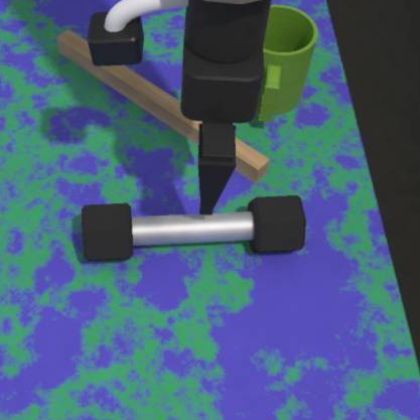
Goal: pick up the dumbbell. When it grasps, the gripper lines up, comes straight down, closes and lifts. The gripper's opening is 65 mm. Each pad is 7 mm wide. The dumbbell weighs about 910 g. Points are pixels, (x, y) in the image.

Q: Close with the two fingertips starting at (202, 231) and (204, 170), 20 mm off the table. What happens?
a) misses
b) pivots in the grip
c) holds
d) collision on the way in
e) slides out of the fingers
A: d
